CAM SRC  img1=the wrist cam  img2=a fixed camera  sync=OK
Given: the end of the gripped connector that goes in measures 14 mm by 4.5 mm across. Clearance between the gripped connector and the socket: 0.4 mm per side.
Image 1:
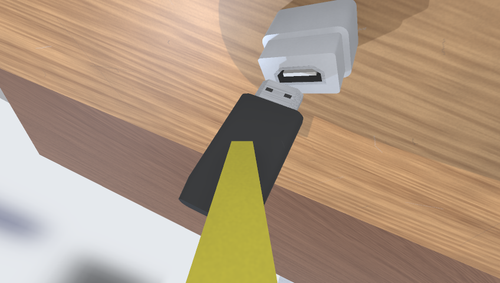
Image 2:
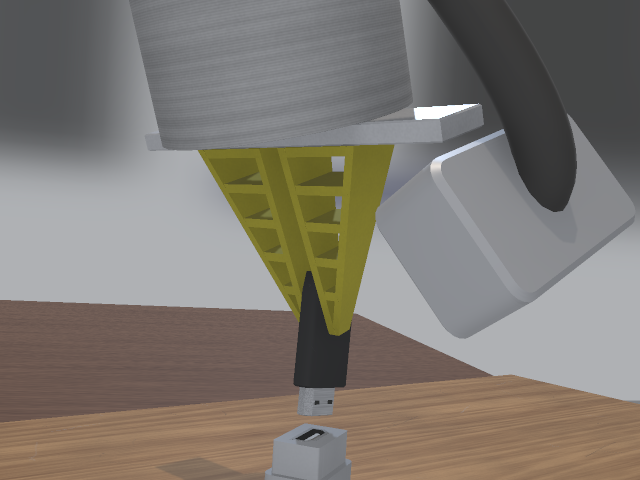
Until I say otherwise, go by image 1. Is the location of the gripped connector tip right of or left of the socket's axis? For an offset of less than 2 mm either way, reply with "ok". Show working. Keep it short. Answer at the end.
Tip at x=283, y=88, socket at x=298, y=75
Gap along the axis ≈ 5.8 mm
Pushed straight in, it lands at x=288, y=76
Its miss has a component of 9.3 px left
Scale that way ≈ 3.02 px/mm
Offset = 9.3 / 3.02 = 3.1 mm
Answer: Left
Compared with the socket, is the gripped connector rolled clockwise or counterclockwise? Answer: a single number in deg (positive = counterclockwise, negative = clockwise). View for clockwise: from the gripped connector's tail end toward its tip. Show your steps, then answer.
Across its tip, its midline runs from x=263, y=81 to x=303, y=95
Matched to the socket, that would run from x=264, y=87 to x=303, y=89
So it's rolled about 21° clockwise
Answer: -21
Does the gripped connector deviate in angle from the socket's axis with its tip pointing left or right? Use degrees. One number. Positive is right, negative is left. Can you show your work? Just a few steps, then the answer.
Tip at x=283, y=88
20 mm back along its center line: x=256, y=136
If it were straight, that would be at x=262, y=136
The difference has a component of 5.9 px left
At about 3.5 px/mm, that's 5.9 / 3.5 = 1.7 mm
Its tail end leans asin(1.7 / 20) = 5° that way, so its tip points right
Answer: 5
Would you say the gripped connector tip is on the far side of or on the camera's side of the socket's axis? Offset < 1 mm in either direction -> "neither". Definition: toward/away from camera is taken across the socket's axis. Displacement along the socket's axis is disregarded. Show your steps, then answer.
Image 1: tip at x=283, y=88, socket at x=298, y=75
Image 2: tip at x=317, y=414, socket at x=311, y=435
Let g be the gap along the axis, d the offset away from image 1's camera, and s the offset to the right in image 1
s ≈ -3.1 mm
In image 1 it looks 5.2 mm out along the axis: 0.68 g + 0.73 d + 0.02 s = 5.2
In image 2 it looks 6.5 mm out along the axis: 0.97 g + 0.2 d - 0.16 s = 6.5
Solving: g = 5.8 mm, d = 1.8 mm
Answer: Far side
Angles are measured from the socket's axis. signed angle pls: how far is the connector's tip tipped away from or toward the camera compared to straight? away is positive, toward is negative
-3°
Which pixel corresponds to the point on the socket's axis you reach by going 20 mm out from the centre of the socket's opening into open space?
x=280, y=122
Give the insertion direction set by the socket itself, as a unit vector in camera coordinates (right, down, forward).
[0.35, -0.79, 0.50]
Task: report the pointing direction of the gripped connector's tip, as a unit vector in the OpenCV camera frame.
[0.43, -0.78, 0.45]
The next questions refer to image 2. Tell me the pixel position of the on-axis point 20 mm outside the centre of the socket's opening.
x=315, y=372
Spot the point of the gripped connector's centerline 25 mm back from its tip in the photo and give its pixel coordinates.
x=324, y=336
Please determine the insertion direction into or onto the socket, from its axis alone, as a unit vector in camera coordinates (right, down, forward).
[-0.06, 1.00, 0.02]
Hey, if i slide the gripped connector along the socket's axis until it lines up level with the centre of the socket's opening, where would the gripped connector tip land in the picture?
x=316, y=432
